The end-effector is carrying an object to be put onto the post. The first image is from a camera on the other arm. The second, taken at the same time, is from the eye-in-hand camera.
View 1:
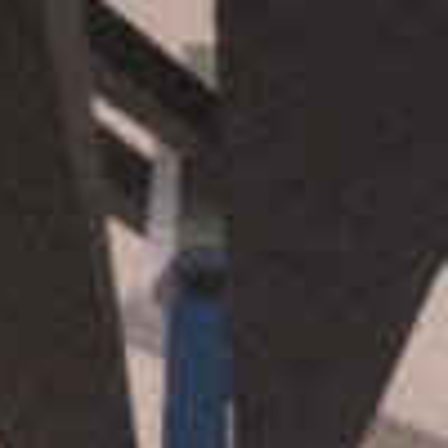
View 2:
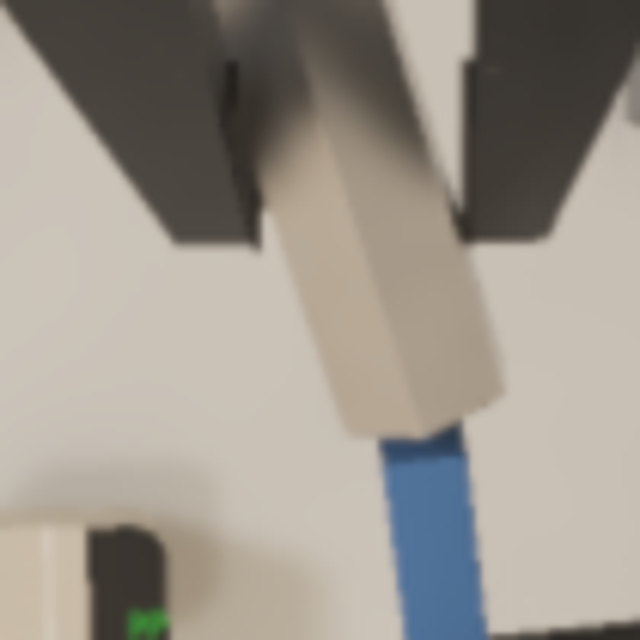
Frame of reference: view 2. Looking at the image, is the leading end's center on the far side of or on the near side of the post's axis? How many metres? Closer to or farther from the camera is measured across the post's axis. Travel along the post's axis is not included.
far side, 0.001 m
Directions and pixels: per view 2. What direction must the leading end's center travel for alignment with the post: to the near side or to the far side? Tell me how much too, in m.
near side, 0.001 m
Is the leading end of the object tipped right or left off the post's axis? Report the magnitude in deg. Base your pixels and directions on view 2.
right, 10 deg
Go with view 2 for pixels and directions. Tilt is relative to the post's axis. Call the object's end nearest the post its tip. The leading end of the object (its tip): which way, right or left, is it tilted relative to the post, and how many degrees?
Right, 10°
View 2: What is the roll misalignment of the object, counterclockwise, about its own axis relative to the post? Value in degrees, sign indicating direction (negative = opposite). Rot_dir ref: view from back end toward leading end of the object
-5
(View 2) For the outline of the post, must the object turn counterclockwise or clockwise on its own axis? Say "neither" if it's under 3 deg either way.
counterclockwise
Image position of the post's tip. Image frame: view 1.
(197, 318)
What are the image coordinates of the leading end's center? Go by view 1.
(211, 293)
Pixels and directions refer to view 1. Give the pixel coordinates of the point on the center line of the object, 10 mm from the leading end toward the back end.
(213, 232)
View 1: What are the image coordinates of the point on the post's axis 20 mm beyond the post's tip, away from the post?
(201, 173)
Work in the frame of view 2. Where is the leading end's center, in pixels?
(426, 398)
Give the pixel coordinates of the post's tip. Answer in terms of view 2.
(421, 440)
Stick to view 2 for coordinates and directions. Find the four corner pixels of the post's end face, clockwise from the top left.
(376, 427), (460, 416), (468, 454), (380, 466)
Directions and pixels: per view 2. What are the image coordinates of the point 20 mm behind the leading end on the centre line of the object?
(346, 150)
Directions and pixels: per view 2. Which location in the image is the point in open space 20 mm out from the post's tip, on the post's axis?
(391, 184)
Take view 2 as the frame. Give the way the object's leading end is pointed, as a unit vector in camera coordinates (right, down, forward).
[0.26, 0.85, 0.46]
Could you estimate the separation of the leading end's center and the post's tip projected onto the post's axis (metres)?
0.003 m
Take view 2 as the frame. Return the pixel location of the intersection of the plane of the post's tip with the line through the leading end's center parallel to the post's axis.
(430, 431)
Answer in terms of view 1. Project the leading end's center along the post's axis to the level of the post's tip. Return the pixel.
(211, 314)
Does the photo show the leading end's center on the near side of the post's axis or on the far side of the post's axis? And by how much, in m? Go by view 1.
near side, 0.001 m
